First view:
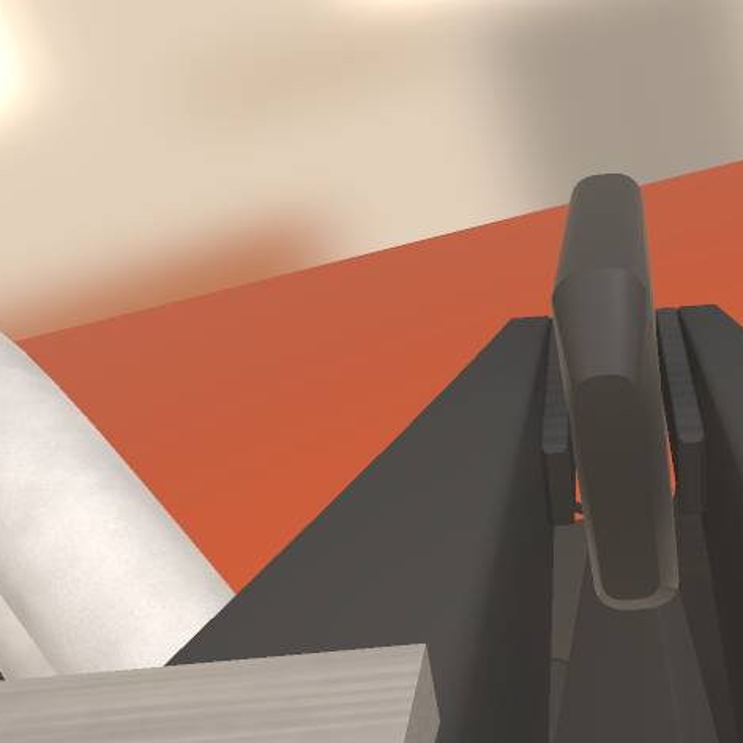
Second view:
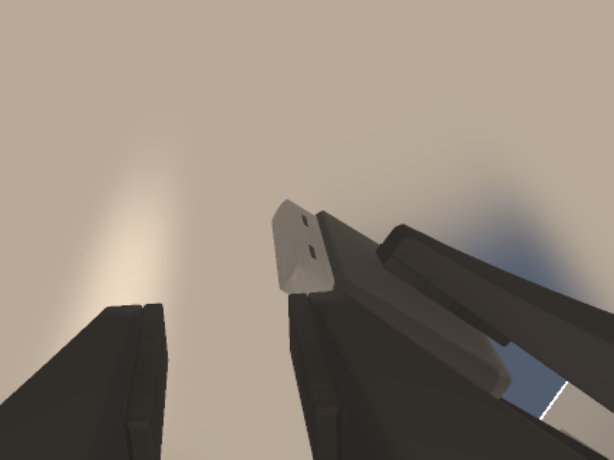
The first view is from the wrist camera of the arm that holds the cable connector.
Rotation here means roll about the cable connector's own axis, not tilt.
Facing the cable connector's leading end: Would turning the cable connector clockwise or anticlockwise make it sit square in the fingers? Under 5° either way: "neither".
neither
